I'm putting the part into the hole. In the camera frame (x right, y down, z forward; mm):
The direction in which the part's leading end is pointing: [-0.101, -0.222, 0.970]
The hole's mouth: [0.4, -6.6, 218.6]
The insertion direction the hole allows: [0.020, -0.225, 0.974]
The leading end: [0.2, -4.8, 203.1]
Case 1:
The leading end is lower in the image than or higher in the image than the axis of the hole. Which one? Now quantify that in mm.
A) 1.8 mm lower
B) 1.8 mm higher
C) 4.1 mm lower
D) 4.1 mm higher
B
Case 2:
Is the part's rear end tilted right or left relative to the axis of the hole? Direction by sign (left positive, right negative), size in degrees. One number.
-7
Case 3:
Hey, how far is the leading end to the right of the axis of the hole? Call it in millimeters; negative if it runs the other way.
0.2
